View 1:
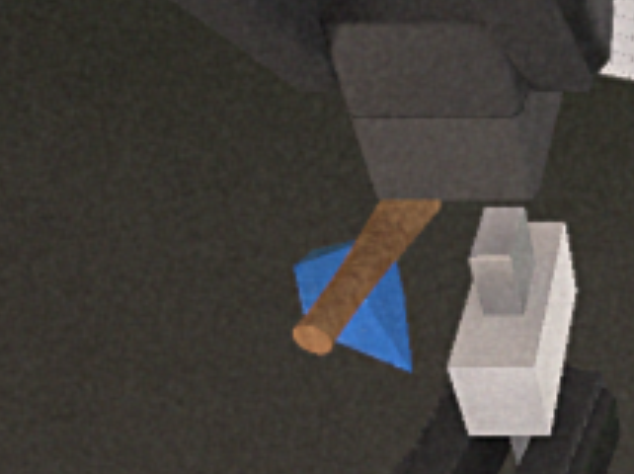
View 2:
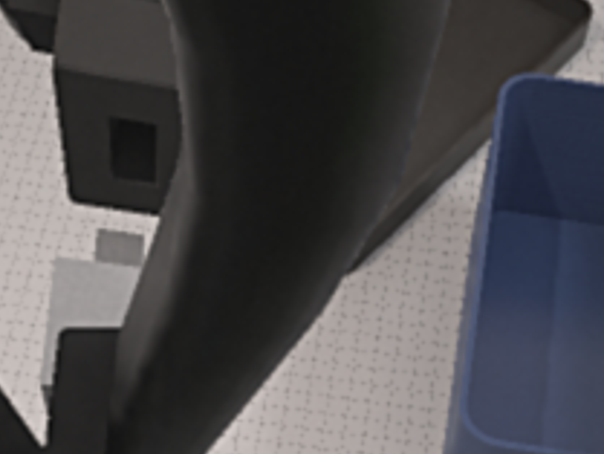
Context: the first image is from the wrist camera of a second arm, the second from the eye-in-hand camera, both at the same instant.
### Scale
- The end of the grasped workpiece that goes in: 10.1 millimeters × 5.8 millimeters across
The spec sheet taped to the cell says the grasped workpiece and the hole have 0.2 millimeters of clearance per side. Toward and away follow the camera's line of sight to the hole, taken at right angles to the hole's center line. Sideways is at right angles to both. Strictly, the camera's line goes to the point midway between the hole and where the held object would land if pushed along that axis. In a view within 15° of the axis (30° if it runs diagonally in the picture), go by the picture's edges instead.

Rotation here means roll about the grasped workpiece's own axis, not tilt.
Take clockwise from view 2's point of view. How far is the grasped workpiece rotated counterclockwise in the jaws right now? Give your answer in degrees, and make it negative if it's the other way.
-13
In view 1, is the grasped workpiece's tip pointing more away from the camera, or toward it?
toward
